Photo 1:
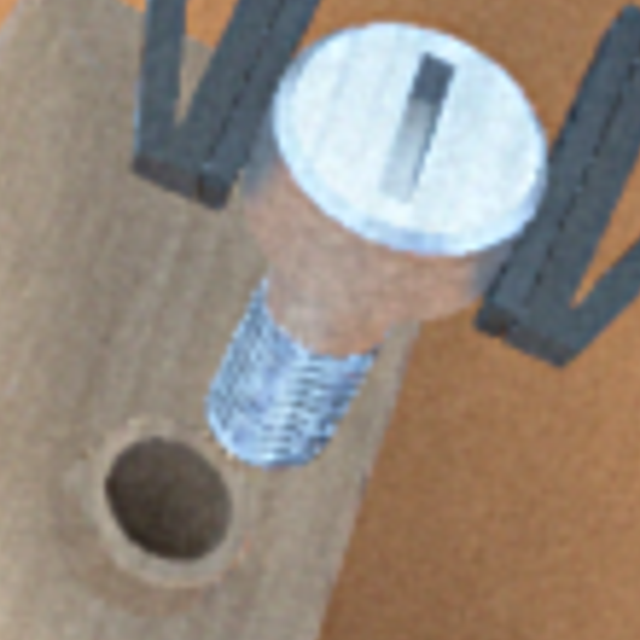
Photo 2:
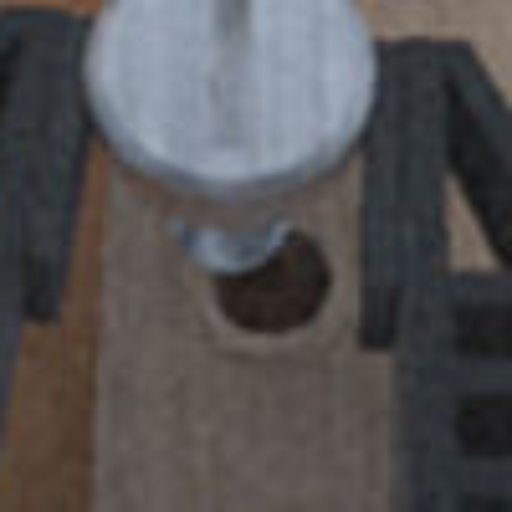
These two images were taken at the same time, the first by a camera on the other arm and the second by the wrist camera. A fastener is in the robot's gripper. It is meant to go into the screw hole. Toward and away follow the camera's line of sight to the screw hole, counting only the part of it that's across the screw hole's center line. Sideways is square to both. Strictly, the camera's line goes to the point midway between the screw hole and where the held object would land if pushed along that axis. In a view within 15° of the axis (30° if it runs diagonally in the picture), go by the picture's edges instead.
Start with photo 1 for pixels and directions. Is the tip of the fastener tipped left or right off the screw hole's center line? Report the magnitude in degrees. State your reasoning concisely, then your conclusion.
Tip at x=267, y=418
20 mm back along its center line: x=364, y=229
If it were straight, that would be at x=415, y=261
The difference has a component of 58.5 px left
At about 18.05 px/mm, that's 58.5 / 18.05 = 3.2 mm
Its tail end leans asin(3.2 / 20) = 9° that way, so its tip points right
Answer: 9 deg right
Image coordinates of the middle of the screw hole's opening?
x=169, y=499
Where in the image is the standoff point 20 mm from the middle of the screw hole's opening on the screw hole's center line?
x=300, y=357
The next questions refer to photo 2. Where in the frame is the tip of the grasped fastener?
x=227, y=217
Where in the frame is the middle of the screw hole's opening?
x=271, y=280
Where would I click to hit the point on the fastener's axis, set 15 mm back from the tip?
x=229, y=147
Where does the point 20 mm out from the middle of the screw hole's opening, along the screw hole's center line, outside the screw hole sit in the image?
x=226, y=193
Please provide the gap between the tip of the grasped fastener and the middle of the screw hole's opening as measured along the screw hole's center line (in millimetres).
13.7
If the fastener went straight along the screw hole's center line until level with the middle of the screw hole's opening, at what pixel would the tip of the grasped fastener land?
x=258, y=274
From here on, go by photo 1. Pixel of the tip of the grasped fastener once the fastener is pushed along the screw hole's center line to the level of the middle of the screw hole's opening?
x=180, y=511
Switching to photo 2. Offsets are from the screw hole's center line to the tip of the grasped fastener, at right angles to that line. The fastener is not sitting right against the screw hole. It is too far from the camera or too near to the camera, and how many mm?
Too far from the camera, by 0.8 mm.
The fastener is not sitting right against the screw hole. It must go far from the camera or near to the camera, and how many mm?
Near to the camera, by 0.8 mm.
